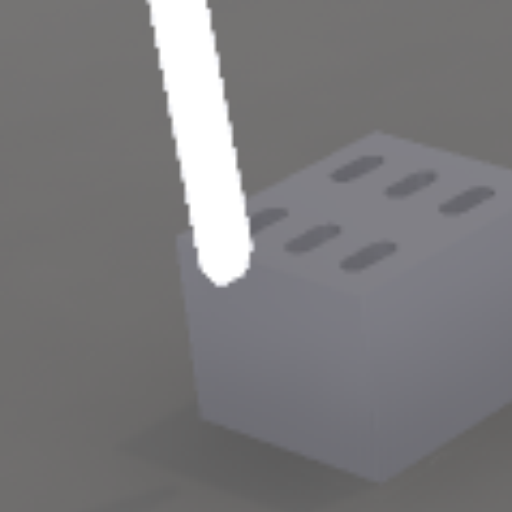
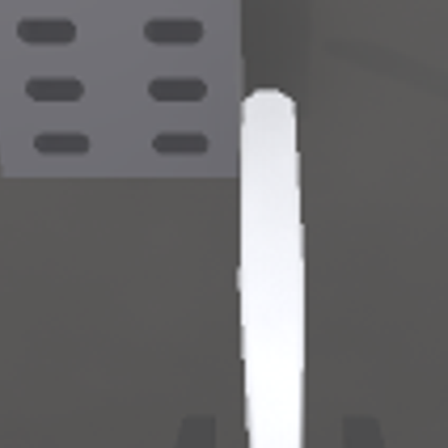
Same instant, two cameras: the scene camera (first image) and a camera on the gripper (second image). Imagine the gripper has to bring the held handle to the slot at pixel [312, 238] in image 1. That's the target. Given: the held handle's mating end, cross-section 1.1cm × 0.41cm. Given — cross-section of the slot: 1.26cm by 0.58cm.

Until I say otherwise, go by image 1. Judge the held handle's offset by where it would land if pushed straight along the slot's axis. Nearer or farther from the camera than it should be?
nearer

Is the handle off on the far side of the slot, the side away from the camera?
No

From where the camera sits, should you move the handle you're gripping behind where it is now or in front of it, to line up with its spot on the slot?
Behind

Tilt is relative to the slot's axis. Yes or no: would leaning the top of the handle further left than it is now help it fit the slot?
no

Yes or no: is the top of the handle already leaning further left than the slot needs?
yes

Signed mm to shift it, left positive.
-15.2 mm

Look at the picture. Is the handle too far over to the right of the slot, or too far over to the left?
left
